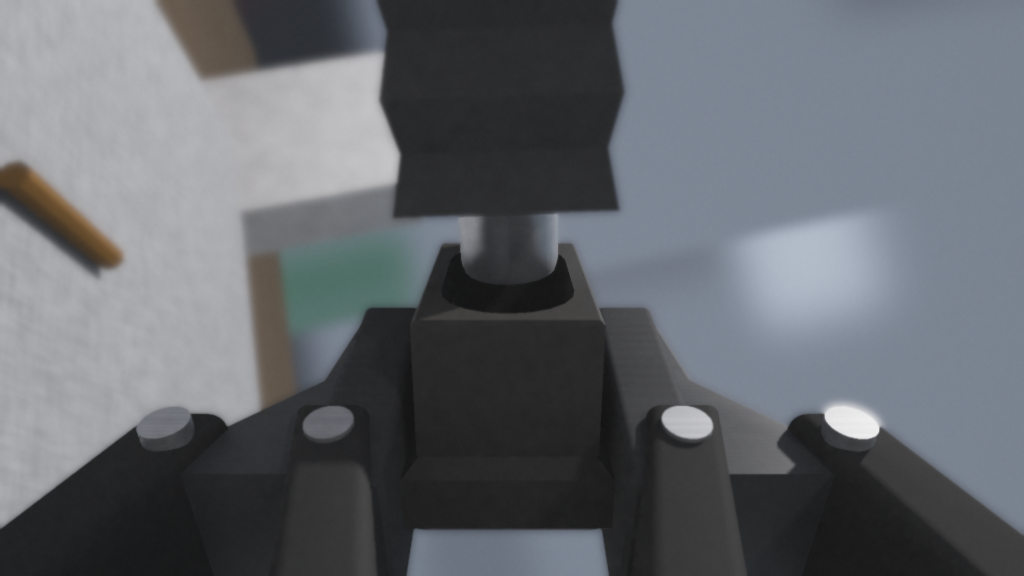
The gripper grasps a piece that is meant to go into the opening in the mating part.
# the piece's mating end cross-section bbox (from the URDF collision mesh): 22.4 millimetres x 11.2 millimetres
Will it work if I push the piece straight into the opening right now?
No. Swing the piece's tail end 7 deg away from the camera, pivoting on its tip. Move the piece 6.1 mm towards the camera. Then guide it straight in.
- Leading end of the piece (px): (509,248)
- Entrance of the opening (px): (507,274)
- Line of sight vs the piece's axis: 68 deg
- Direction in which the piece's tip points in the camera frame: [0.03, 0.91, 0.42]
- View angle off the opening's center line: 72 deg
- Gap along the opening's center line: 1.4 mm
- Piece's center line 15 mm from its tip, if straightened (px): (509,124)
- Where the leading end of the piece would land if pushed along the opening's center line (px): (509,259)
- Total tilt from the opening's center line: 7 deg
